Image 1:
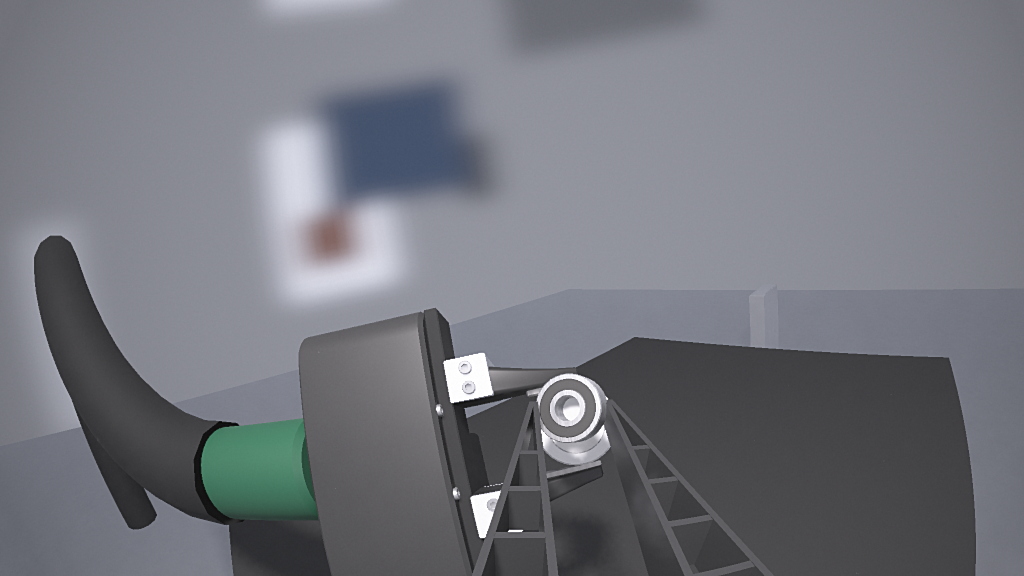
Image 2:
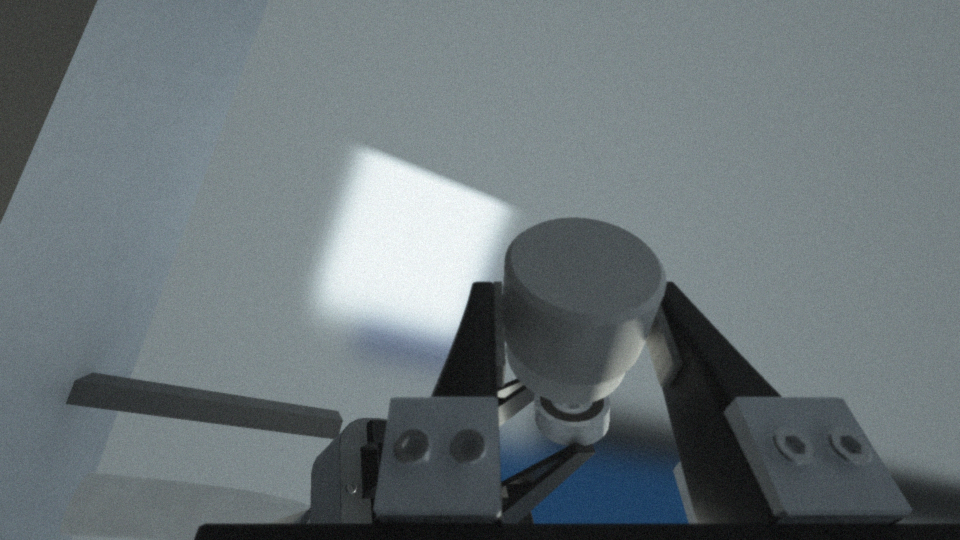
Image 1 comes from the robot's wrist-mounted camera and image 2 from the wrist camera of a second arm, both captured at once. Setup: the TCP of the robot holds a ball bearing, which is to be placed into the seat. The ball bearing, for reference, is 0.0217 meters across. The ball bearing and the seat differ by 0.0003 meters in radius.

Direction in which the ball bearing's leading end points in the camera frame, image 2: [-0.08, -0.91, -0.41]
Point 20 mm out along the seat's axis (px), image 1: (575, 425)
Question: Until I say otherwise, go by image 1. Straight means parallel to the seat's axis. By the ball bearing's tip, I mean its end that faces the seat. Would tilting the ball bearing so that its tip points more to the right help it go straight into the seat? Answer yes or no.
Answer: no
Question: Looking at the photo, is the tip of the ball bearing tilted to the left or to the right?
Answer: To the right.
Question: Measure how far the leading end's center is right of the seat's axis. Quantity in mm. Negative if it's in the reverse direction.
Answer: -0.1
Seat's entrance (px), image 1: (576, 425)
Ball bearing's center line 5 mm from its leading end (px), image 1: (569, 408)
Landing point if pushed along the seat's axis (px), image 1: (575, 411)
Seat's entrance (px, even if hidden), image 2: (565, 351)
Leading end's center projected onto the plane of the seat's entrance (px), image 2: (584, 347)
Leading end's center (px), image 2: (571, 399)
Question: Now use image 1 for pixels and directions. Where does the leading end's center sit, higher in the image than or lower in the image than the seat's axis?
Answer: Higher
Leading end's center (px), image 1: (575, 409)
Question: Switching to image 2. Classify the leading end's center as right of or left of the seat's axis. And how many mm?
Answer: Right, 4.5 mm
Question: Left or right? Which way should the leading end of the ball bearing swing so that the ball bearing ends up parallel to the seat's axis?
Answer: Right
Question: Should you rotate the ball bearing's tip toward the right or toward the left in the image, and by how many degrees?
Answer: Toward the right, 10°
